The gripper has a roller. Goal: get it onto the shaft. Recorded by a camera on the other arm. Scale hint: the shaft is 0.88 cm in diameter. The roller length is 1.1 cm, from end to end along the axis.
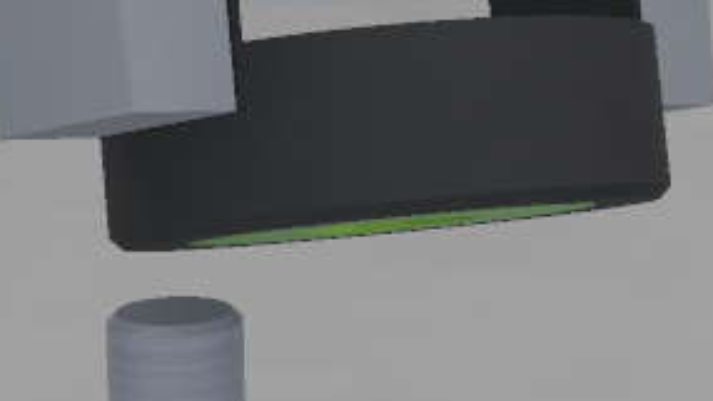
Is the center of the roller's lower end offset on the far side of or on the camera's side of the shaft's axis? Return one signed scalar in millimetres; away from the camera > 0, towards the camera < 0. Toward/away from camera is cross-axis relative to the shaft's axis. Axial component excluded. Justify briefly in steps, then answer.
Leading end at (392, 225), shaft at (174, 310)
Gap along the axis ≈ 4.6 mm
Pushed straight on, it lands at (393, 295)
Its miss has a component of 9.4 px away from the camera
Scale that way ≈ 3.81 px/mm
Offset = 9.4 / 3.81 = 2.5 mm
Answer: +2.5
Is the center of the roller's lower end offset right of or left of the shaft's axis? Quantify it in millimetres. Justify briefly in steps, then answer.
Leading end at (392, 225), shaft at (174, 310)
Gap along the axis ≈ 4.6 mm
Pushed straight on, it lands at (393, 295)
Its miss has a component of 219.6 px right
Scale that way ≈ 15.58 px/mm
Offset = 219.6 / 15.58 = 14.1 mm
Answer: Right, 14.1 mm
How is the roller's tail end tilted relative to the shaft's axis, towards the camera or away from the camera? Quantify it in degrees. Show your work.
If it were straight, the roller would be seen about 78° from end-on
It's seen about 92° from end-on
Its tail end leans 92 - 78 = 14° away from the camera, so its leading end points towards the camera
Answer: Away, 14°
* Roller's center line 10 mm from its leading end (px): (377, 72)
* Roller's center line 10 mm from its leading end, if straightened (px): (390, 72)
